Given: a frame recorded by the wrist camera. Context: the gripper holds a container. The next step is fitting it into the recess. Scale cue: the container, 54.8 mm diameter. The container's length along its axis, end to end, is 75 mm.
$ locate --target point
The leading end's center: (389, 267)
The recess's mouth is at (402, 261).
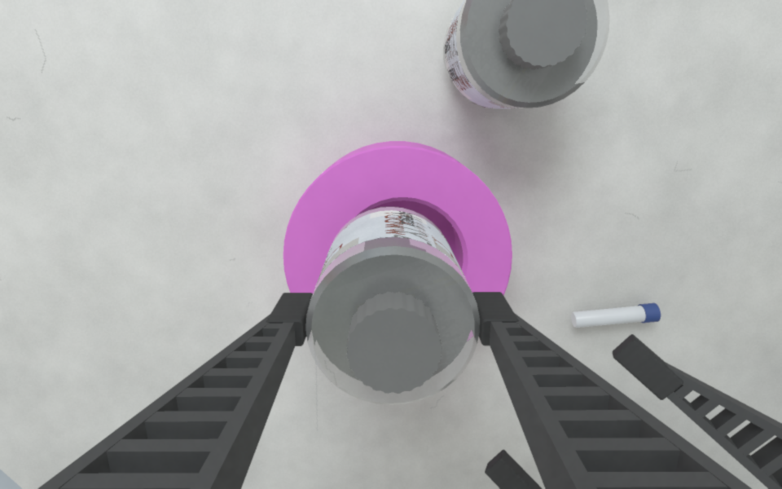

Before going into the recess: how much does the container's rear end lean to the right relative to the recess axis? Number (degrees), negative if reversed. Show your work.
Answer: Leading end at (389, 267)
50 mm back along its center line: (392, 315)
If it were straight, that would be at (389, 315)
The difference has a component of 3.0 px to the right
At about 2.97 px/mm, that's 3.0 / 2.97 = 1.0 mm
Its rear end leans asin(1.0 / 50) = 1° that way, so its leading end points to the left
Answer: 1
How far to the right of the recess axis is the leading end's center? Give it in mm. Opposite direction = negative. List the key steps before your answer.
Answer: Leading end at (389, 267), recess at (402, 261)
Gap along the axis ≈ 16.6 mm
Pushed straight in, it lands at (390, 255)
Its miss has a component of 12.3 px to the left
Scale that way ≈ 2.1 px/mm
Offset = 12.3 / 2.1 = 5.9 mm
Answer: -5.9
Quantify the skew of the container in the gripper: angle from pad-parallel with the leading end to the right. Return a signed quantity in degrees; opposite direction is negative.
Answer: -1
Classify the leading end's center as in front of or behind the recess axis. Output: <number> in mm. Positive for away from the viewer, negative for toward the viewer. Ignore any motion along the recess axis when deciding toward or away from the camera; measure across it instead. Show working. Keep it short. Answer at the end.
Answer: Leading end at (389, 267), recess at (402, 261)
Gap along the axis ≈ 16.6 mm
Pushed straight in, it lands at (390, 255)
Its miss has a component of 6.4 px toward the viewer
Scale that way ≈ 2.0 px/mm
Offset = 6.4 / 2.0 = 3.2 mm
Answer: -3.2
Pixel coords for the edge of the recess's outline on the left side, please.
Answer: (341, 263)
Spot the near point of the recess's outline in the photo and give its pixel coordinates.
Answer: (400, 201)
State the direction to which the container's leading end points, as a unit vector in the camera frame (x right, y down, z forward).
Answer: [-0.02, -0.28, 0.96]
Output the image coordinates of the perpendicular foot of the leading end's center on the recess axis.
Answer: (403, 273)
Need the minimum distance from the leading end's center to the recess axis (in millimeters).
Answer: 6.7
